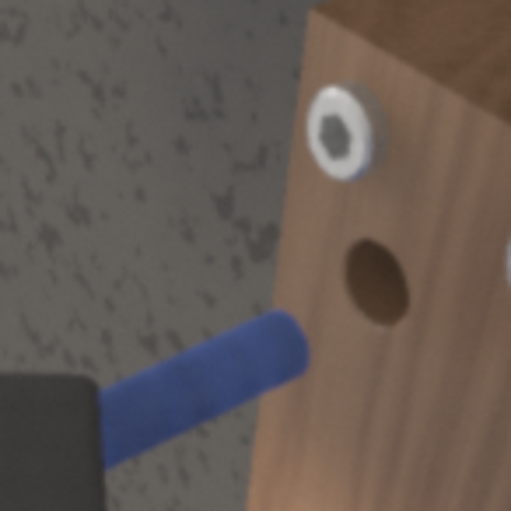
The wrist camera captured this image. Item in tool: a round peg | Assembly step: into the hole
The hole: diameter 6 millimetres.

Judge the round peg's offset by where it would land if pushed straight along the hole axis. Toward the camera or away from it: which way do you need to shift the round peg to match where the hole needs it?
Toward
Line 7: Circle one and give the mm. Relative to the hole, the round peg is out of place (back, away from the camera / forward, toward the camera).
Back, away from the camera, 2.5 mm
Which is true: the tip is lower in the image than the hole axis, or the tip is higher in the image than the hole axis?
Lower
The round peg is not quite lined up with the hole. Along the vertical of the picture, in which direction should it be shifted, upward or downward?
Upward
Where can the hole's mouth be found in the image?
(374, 285)
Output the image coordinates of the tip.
(286, 343)
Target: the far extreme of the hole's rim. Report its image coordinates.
(349, 297)
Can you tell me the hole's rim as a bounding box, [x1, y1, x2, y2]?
[343, 241, 406, 328]
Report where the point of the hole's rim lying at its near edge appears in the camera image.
(401, 272)
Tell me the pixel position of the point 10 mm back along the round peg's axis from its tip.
(163, 401)
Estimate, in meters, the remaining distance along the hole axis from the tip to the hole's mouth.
0.0063 m
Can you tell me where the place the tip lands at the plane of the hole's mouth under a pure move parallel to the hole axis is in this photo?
(358, 308)
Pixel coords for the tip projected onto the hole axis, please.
(300, 320)
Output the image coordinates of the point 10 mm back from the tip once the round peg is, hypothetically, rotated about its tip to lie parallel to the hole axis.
(163, 401)
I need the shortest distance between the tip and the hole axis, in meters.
0.0027 m
